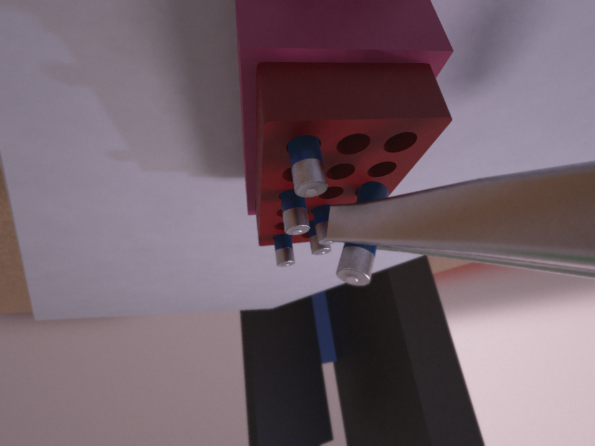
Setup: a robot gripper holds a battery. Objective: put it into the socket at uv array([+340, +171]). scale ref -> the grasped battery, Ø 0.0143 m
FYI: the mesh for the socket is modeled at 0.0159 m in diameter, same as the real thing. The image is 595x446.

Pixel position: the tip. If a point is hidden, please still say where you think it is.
(374, 190)
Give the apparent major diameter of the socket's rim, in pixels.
30 px
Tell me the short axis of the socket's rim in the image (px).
15 px
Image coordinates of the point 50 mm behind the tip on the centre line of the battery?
(352, 277)
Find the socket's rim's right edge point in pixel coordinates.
(355, 167)
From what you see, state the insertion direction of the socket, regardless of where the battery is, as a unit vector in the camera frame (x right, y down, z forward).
[-0.14, -0.92, 0.37]
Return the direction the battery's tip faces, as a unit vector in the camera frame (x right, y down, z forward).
[0.31, -0.78, 0.54]
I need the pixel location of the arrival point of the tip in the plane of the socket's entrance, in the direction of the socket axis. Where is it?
(367, 164)
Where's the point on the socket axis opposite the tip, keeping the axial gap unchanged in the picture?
(346, 198)
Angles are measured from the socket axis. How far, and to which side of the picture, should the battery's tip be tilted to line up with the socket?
21° to the left
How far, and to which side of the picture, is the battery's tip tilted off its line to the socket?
21° to the right
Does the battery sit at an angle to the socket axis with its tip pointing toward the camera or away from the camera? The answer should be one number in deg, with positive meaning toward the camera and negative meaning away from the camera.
-20
